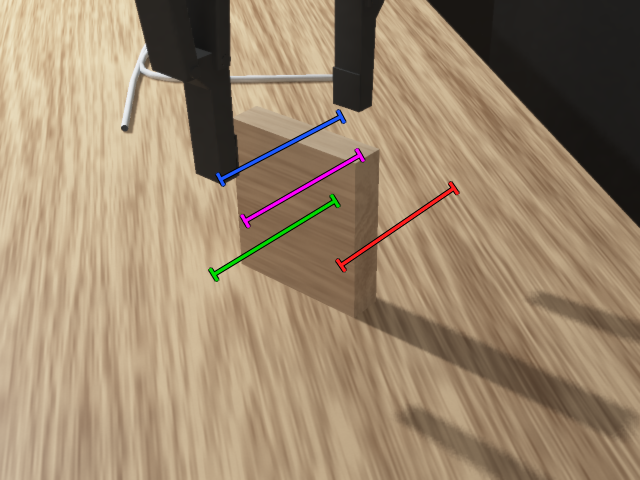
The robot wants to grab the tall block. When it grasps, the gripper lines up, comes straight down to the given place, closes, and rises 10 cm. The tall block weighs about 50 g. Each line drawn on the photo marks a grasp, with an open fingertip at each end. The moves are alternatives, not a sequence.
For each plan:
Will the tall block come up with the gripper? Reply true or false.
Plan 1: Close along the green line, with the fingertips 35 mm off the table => true
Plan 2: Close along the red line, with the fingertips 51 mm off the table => false
